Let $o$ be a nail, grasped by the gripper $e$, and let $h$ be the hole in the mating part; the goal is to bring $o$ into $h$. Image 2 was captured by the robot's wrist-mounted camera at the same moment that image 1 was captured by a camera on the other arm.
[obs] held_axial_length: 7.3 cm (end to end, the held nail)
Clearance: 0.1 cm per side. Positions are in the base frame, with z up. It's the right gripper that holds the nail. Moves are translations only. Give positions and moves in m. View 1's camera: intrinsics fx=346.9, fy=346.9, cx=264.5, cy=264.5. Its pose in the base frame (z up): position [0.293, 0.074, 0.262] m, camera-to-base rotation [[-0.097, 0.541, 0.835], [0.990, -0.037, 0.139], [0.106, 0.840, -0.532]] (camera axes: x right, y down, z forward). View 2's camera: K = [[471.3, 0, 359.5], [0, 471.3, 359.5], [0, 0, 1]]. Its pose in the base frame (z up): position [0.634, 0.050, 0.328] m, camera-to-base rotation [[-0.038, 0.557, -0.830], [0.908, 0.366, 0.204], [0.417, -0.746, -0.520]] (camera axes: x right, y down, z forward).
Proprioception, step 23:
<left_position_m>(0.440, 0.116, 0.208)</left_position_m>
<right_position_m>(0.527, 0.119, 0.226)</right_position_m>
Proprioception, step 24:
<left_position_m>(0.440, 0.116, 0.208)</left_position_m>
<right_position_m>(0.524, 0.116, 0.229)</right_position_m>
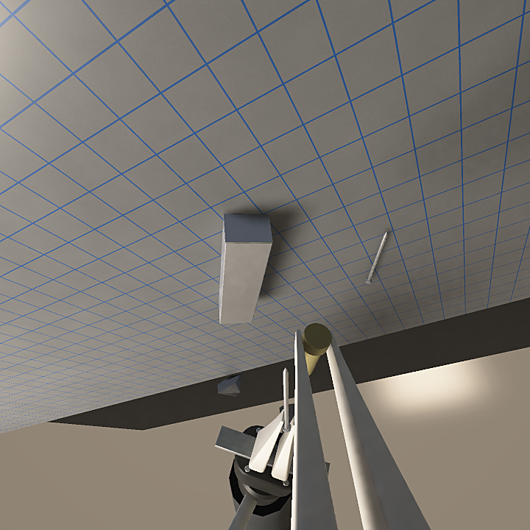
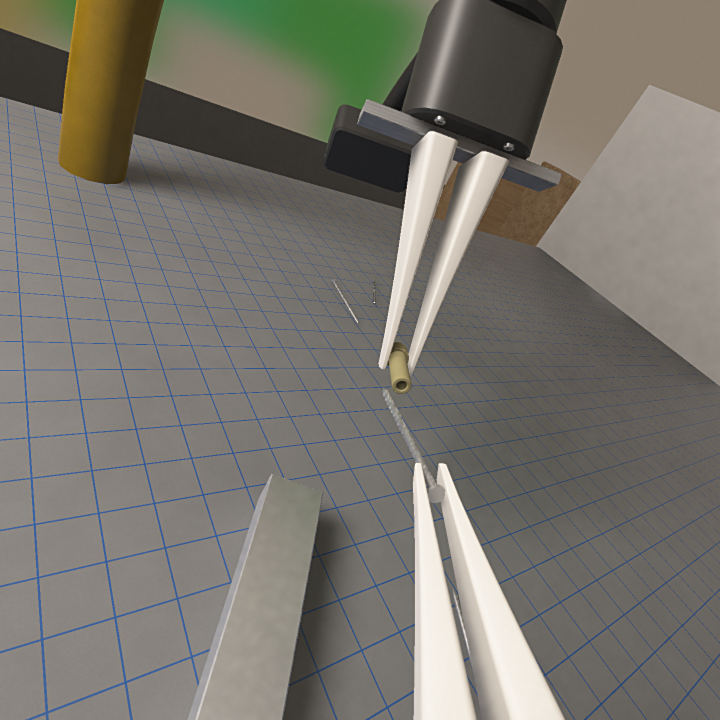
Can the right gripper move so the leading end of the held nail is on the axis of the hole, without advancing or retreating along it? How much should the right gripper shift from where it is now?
(0.000, 0.008, 0.002)
